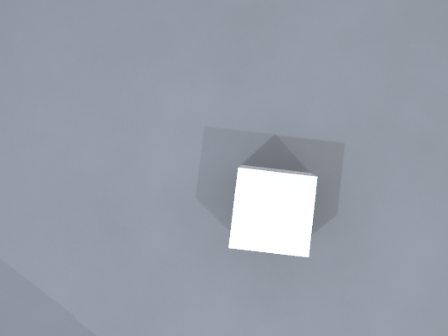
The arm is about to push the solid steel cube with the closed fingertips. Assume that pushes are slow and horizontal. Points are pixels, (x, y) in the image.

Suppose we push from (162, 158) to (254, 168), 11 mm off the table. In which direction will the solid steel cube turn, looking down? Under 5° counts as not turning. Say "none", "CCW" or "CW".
CW
